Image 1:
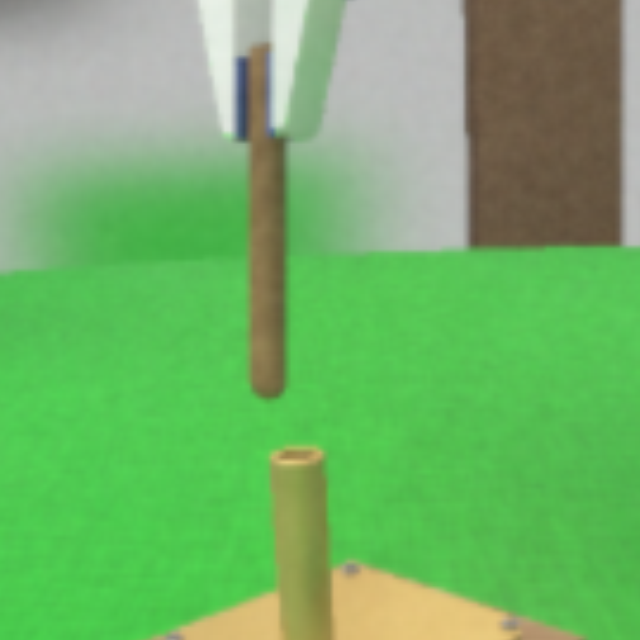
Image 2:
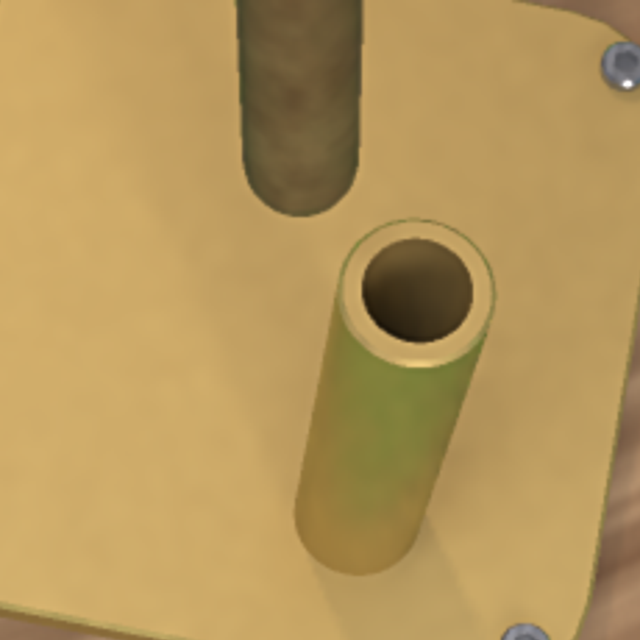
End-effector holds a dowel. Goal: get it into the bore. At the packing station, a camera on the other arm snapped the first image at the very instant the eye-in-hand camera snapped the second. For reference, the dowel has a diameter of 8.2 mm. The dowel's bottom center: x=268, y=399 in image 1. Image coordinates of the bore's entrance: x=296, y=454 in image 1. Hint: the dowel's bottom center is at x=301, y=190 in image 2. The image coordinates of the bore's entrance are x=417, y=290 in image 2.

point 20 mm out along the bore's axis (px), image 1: x=292, y=364
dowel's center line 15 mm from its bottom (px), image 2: x=300, y=61
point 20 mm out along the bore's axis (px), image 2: x=449, y=172
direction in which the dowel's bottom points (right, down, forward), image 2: [0.02, 0.37, 0.93]
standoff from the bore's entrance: 10.5 mm
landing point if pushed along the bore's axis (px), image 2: x=291, y=251
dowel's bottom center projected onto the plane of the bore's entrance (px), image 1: x=271, y=445
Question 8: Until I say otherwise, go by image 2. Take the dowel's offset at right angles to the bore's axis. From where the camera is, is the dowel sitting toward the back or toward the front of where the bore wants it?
back
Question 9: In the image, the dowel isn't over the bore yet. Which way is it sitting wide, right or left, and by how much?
Left, 9.8 mm
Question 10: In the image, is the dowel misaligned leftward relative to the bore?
Yes
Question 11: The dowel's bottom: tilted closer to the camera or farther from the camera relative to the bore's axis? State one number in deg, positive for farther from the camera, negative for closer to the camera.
-8
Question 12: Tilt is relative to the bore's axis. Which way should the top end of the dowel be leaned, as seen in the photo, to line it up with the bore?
Right
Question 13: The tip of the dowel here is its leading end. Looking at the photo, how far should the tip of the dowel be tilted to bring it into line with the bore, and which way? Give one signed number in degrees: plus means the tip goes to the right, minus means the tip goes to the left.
-6°
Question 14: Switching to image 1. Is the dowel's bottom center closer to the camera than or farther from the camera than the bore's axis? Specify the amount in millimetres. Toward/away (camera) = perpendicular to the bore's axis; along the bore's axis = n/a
farther, 8.3 mm
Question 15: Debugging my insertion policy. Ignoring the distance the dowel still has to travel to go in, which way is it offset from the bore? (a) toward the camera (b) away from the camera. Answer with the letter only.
b
